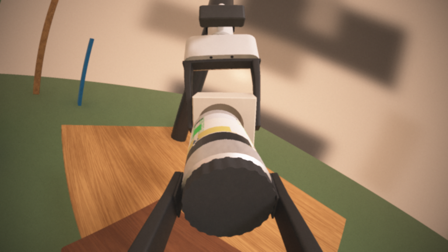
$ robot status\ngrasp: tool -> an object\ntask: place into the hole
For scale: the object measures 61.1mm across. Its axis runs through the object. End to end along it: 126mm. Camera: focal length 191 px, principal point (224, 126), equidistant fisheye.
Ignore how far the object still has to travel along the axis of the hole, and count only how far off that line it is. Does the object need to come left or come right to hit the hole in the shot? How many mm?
Right, 3 mm
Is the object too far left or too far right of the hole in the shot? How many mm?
Left, 3 mm
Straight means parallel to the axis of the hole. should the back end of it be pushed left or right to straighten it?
left
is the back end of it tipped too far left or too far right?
right
